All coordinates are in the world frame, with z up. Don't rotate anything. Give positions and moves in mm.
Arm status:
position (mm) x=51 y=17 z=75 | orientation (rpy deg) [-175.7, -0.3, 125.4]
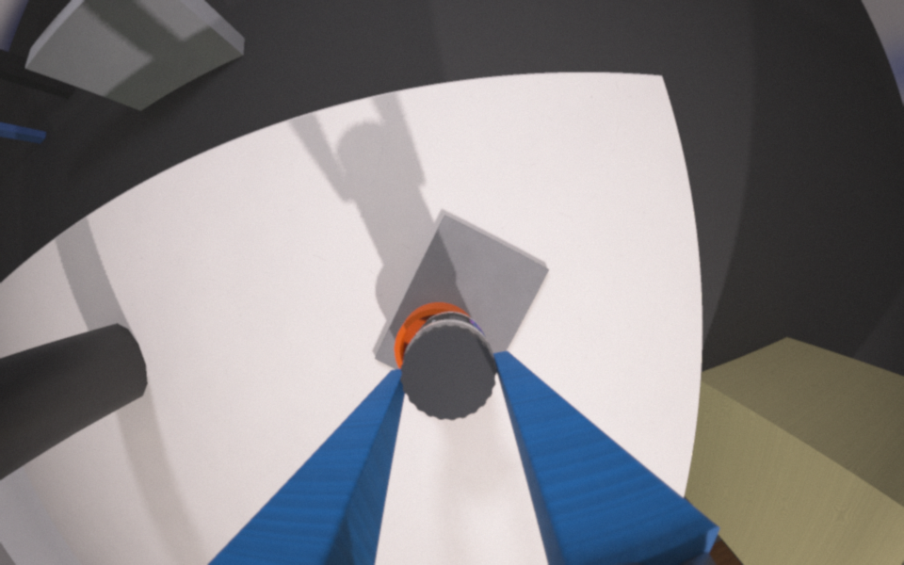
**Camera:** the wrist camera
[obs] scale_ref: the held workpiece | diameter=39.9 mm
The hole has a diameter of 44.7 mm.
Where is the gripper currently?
x=51 y=17 z=75
